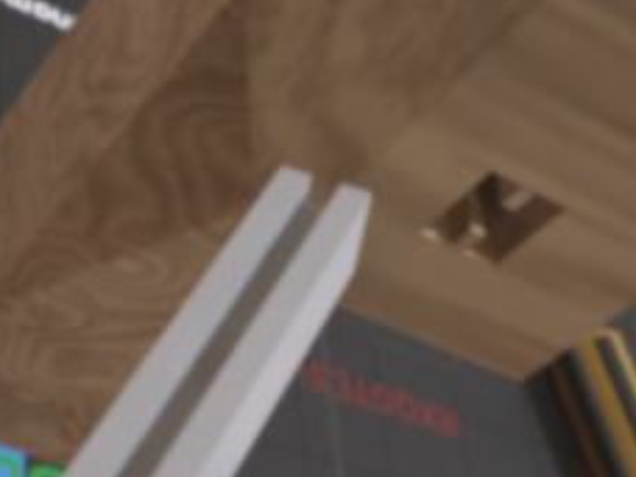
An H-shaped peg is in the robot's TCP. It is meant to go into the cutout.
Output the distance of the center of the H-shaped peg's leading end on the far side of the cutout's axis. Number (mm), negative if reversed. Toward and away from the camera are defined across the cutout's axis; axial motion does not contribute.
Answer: -12.9

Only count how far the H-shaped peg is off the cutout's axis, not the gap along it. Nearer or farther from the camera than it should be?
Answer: nearer

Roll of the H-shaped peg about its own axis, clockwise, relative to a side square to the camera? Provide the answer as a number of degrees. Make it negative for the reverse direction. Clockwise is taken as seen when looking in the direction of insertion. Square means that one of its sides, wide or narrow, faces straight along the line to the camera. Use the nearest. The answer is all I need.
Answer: -18

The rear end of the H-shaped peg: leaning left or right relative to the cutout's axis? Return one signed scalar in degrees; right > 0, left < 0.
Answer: -20

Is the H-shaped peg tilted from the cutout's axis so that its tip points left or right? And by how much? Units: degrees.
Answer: right, 20 degrees

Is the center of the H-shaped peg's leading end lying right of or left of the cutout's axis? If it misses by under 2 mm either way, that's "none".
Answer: left

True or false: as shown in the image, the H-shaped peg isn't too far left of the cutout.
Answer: False

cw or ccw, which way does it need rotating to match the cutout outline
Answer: cw

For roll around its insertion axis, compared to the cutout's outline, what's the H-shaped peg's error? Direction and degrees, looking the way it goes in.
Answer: Counterclockwise 30°

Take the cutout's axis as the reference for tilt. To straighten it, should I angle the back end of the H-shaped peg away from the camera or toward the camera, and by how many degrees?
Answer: Away from the camera, 21 degrees
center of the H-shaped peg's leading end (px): (319, 217)
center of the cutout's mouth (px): (492, 220)
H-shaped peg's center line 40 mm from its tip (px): (190, 417)
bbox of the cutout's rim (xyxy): [422, 175, 564, 263]
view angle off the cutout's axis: 49 degrees
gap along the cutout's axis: 6.0 mm
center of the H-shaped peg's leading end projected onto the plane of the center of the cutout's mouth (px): (316, 179)
